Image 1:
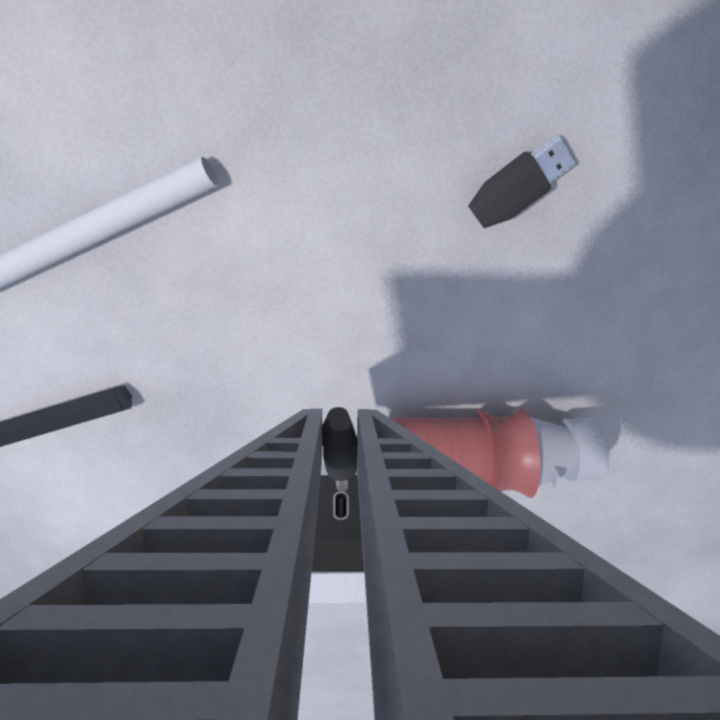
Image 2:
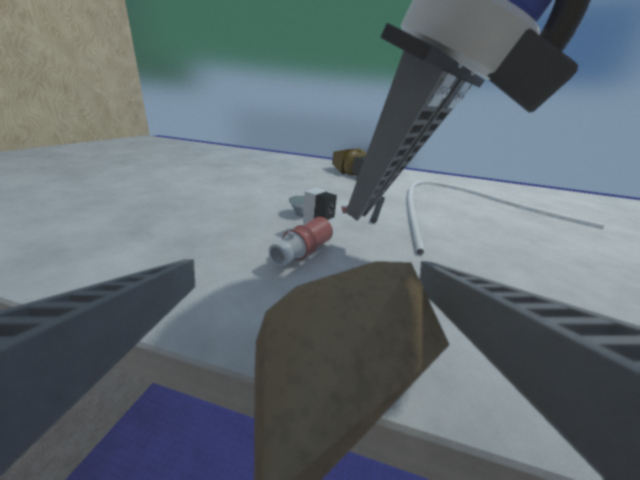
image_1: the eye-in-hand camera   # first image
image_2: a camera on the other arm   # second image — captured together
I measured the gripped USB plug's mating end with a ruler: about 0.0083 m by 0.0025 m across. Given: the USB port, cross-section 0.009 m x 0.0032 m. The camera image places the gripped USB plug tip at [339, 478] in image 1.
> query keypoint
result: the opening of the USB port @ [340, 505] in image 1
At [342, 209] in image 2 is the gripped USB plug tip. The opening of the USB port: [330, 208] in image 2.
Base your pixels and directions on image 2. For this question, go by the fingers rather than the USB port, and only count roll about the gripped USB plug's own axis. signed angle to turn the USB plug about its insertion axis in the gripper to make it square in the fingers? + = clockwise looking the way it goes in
+14°
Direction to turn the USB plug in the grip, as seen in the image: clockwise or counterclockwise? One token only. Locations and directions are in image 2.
clockwise
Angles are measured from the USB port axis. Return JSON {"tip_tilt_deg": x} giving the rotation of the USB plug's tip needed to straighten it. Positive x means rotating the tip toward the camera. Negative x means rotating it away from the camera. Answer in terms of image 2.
{"tip_tilt_deg": 5}
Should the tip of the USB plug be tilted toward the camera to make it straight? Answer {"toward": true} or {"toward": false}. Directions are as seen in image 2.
{"toward": true}
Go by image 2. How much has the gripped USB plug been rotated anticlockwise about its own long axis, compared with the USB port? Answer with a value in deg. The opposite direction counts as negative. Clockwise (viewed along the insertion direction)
14
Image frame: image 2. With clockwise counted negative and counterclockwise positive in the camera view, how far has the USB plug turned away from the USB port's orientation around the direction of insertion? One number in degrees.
+14°
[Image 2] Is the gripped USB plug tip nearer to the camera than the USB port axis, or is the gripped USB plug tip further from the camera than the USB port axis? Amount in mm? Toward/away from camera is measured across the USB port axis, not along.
0 mm
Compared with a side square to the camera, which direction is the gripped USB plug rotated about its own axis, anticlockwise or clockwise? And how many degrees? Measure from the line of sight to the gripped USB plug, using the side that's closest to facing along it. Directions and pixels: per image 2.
Unclear from this view: somewhere between 10° anticlockwise and 60° anticlockwise. I'd look again from closer, or from another side.
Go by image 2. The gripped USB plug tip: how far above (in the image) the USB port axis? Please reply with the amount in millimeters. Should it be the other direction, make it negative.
2
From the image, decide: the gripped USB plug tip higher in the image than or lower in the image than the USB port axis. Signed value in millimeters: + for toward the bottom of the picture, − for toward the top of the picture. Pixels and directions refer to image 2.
-2
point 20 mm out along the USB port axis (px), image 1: [341, 448]
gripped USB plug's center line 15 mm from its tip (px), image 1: [339, 443]
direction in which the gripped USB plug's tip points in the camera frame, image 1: [-0.02, 0.70, 0.71]
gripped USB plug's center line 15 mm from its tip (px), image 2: [356, 210]
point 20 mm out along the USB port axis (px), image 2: [349, 214]
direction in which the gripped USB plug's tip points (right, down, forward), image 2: [-0.79, -0.09, 0.60]
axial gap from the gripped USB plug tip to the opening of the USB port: 12 mm
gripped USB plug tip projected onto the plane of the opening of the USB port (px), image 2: [331, 206]
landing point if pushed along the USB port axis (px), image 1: [339, 511]
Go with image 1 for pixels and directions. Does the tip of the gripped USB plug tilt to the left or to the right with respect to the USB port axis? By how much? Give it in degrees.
right, 1°
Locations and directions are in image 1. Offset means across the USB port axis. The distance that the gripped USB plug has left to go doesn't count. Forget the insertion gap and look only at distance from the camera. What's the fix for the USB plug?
Move it away from the camera.
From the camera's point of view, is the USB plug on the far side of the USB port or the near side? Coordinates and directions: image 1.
The near side
